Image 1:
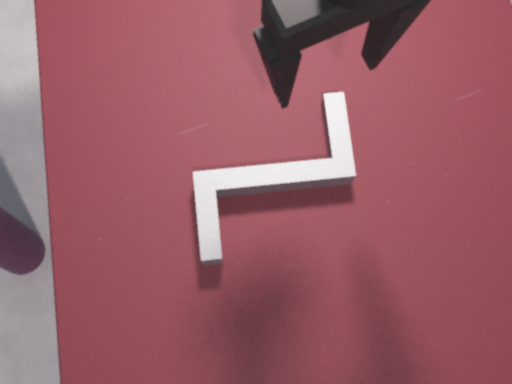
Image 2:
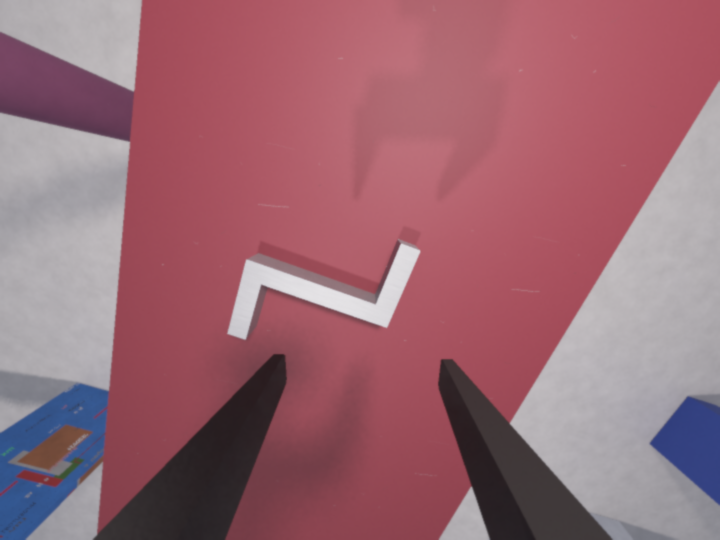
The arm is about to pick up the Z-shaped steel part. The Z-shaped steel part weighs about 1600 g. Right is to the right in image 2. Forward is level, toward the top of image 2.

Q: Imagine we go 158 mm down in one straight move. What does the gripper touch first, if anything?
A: The Z-shaped steel part
